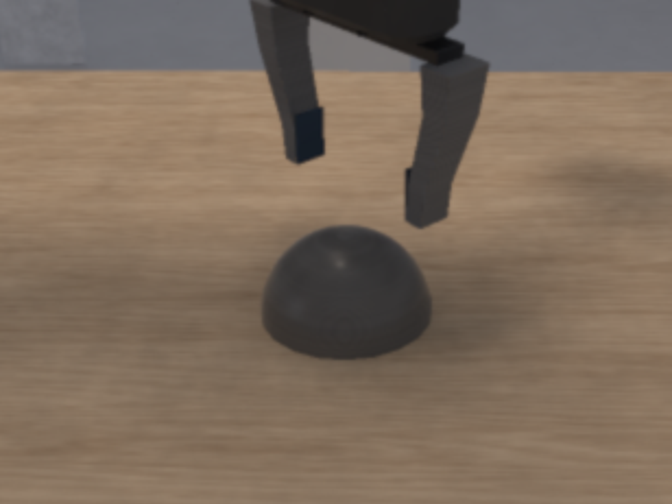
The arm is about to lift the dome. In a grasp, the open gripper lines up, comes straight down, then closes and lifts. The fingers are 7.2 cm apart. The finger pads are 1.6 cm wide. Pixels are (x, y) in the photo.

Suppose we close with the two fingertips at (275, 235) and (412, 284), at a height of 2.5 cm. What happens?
It slips out of the fingers as they lift.
